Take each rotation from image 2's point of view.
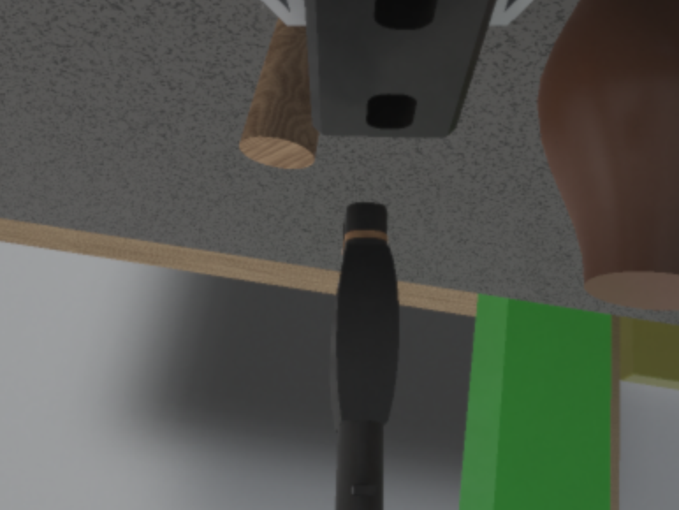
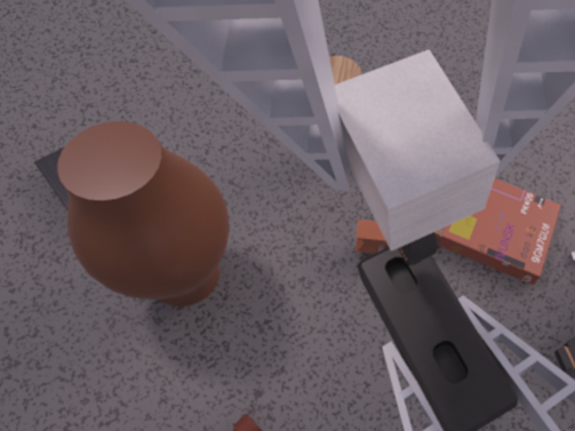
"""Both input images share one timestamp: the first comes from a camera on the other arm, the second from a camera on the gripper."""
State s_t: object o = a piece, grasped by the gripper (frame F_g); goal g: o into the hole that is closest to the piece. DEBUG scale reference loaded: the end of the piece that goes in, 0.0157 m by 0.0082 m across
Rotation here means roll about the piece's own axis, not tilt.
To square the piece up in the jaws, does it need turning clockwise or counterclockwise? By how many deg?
24° clockwise

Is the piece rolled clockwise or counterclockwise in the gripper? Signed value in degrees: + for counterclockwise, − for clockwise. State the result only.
24
